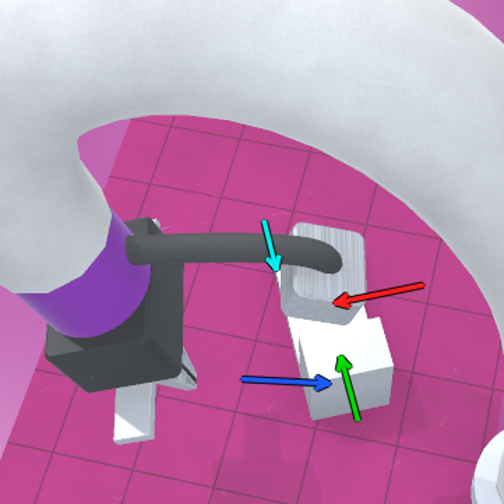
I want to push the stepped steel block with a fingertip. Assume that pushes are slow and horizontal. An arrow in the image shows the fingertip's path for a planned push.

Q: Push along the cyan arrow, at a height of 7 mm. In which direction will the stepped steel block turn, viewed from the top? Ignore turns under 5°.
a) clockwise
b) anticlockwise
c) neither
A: c
